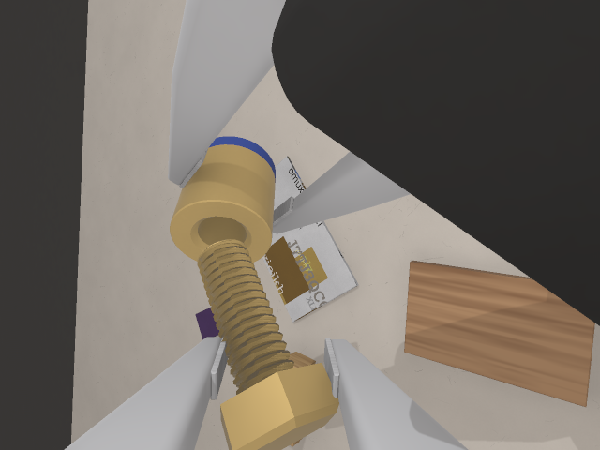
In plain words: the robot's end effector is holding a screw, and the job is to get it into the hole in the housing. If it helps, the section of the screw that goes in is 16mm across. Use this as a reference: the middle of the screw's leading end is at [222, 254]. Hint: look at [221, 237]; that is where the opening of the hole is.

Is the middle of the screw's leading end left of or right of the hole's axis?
Right

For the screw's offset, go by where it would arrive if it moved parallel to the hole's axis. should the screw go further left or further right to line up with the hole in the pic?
further left

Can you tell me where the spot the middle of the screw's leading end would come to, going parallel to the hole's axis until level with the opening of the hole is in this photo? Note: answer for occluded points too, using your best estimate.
[227, 227]

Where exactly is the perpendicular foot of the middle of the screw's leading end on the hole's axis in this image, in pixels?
[216, 264]

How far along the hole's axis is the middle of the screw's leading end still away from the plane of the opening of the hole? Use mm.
12 mm

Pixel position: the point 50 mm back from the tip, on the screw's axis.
[282, 423]

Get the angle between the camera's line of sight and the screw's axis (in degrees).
56°

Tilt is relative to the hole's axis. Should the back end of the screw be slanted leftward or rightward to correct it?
It should be slanted leftward.

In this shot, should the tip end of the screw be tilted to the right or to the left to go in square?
It should be tilted to the right.

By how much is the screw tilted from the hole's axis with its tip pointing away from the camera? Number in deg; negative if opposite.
-1

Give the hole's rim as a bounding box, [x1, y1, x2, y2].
[196, 220, 245, 253]

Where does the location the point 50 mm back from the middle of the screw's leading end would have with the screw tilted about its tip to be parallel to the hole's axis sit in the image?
[188, 439]

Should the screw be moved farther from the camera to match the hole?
Yes

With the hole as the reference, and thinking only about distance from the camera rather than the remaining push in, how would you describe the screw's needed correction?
Further from the camera

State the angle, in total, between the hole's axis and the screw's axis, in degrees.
24°
